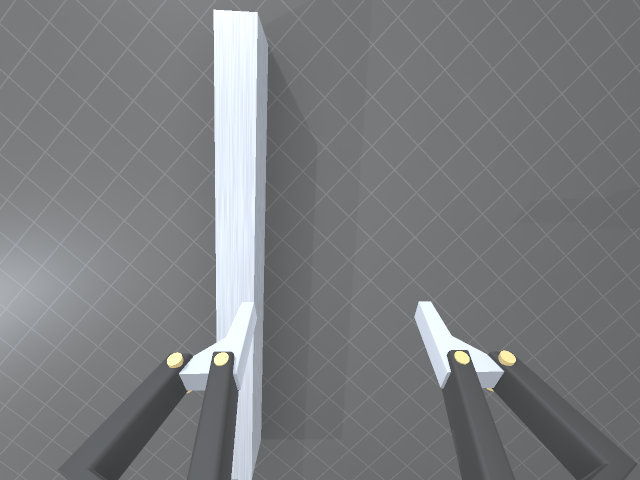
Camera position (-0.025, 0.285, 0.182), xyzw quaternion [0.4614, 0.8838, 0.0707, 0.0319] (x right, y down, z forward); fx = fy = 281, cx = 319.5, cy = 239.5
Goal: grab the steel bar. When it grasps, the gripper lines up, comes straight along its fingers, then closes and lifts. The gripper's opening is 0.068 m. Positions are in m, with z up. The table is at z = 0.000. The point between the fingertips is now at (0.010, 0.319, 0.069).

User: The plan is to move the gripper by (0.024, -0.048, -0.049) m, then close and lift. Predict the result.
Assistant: It's held firmly, and lifts cleanly.
